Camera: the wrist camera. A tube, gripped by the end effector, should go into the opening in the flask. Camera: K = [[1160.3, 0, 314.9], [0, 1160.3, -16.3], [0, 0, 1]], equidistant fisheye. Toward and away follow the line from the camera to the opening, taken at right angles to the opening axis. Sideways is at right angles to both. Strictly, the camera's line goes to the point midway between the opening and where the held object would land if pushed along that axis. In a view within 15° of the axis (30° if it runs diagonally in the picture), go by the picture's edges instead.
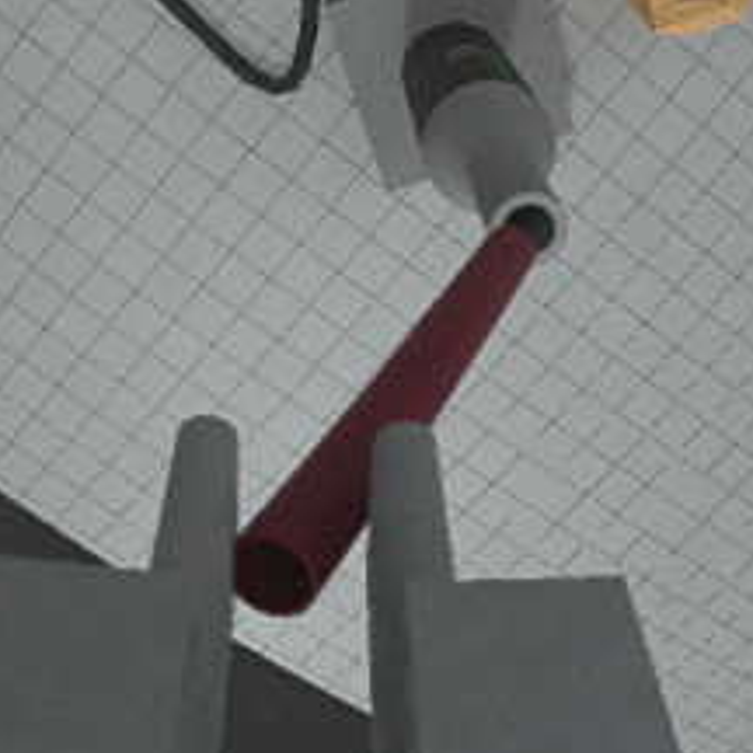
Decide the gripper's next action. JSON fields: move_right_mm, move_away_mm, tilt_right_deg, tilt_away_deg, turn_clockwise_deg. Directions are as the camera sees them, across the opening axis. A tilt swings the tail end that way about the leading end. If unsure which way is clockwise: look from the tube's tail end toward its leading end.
{"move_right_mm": 4.6, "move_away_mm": 3.0, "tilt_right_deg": 17, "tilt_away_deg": 12, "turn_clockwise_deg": 0}
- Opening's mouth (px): (528, 230)
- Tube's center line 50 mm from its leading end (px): (429, 363)
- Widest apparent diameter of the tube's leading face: 55 px
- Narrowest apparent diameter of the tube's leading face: 51 px
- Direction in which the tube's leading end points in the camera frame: [0.36, -0.08, 0.93]
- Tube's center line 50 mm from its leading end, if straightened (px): (565, 390)
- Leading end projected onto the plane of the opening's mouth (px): (499, 227)
